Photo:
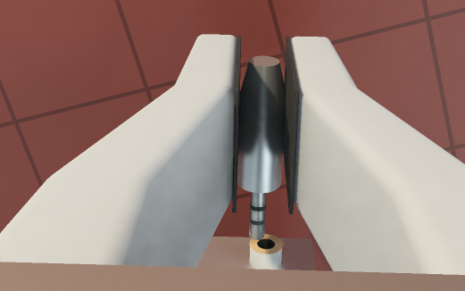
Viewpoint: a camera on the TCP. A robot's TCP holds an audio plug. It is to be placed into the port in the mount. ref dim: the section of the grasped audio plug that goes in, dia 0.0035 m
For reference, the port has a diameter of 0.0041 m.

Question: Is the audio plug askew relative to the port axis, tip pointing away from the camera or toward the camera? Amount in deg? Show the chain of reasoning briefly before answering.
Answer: Tip at [256, 237]
30 mm back along its center line: [262, 113]
If it were straight, that would be at [260, 112]
The difference has a component of 0.5 px toward the camera
At about 1.96 px/mm, that's 0.5 / 1.96 = 0.3 mm
Its back end leans asin(0.3 / 30) = 1° that way, so its tip points away from the camera
Answer: Away, 1 degree

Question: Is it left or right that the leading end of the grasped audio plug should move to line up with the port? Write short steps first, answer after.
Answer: Tip at [256, 237], port at [266, 244]
Gap along the axis ≈ 3.2 mm
Pushed straight in, it lands at [256, 249]
Its miss has a component of 9.6 px left
Scale that way ≈ 4.45 px/mm
Offset = 9.6 / 4.45 = 2.2 mm
Answer: Right

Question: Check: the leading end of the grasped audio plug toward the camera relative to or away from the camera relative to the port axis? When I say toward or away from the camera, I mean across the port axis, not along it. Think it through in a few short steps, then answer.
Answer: Tip at [256, 237], port at [266, 244]
Gap along the axis ≈ 3.2 mm
Pushed straight in, it lands at [256, 249]
Its miss has a component of 5.9 px toward the camera
Scale that way ≈ 2.65 px/mm
Offset = 5.9 / 2.65 = 2.2 mm
Answer: Toward

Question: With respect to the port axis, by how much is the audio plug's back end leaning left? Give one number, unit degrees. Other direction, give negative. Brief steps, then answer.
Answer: Tip at [256, 237]
30 mm back along its center line: [262, 113]
If it were straight, that would be at [260, 112]
The difference has a component of 1.6 px right
At about 4.81 px/mm, that's 1.6 / 4.81 = 0.3 mm
Its back end leans asin(0.3 / 30) = 1° that way, so its tip points left
Answer: -1

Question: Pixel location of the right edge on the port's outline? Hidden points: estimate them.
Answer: [275, 244]

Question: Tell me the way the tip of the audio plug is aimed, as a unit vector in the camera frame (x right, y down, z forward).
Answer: [-0.03, 0.95, 0.32]

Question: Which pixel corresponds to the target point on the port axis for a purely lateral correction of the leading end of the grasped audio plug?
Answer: [266, 231]
